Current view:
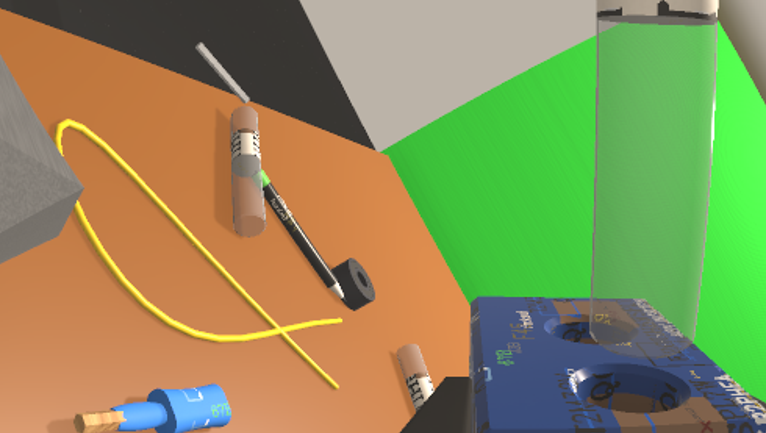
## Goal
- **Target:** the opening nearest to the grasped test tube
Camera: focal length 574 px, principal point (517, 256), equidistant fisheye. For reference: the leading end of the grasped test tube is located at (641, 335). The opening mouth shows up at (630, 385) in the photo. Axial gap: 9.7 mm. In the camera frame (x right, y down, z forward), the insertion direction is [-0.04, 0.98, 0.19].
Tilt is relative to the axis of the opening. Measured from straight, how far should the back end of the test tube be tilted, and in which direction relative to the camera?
9°, away from the camera
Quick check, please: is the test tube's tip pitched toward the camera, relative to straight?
No
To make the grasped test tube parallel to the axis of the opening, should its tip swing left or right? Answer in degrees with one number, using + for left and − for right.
1
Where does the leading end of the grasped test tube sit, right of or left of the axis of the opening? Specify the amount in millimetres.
right, 1 mm
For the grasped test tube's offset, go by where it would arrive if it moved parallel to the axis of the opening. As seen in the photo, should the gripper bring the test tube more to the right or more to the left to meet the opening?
It should bring it more to the left.
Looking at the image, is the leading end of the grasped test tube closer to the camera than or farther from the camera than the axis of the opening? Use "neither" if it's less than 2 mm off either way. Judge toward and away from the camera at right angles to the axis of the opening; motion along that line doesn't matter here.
neither
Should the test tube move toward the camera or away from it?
toward
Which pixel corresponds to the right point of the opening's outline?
(683, 391)
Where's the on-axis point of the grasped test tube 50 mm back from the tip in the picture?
(656, 54)
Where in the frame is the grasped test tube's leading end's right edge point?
(688, 339)
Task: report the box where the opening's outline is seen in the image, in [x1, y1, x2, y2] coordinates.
[577, 366, 683, 409]
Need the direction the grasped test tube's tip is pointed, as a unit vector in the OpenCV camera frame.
[0.01, 0.94, 0.33]
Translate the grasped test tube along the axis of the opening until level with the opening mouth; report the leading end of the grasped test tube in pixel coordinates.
(636, 383)
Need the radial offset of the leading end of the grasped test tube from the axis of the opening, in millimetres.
2 mm
